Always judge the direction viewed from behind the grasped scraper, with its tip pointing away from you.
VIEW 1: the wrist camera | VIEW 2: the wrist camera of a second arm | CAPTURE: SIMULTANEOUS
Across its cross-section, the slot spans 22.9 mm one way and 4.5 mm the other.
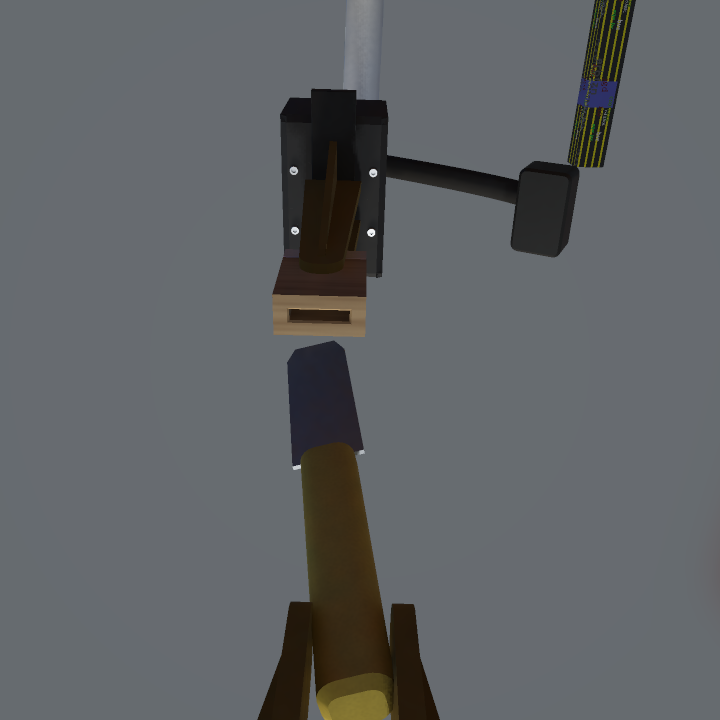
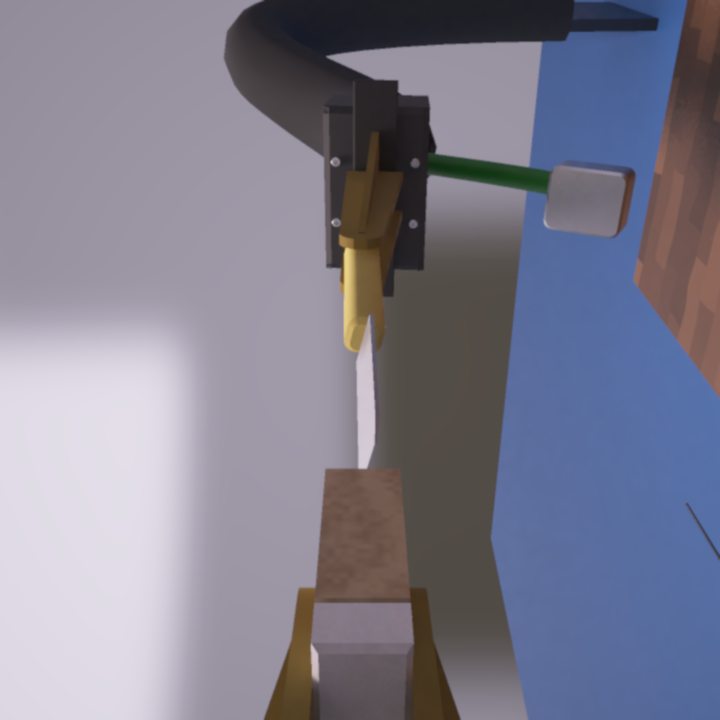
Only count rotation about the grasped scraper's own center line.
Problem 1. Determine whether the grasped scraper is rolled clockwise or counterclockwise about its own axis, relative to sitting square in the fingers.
counterclockwise
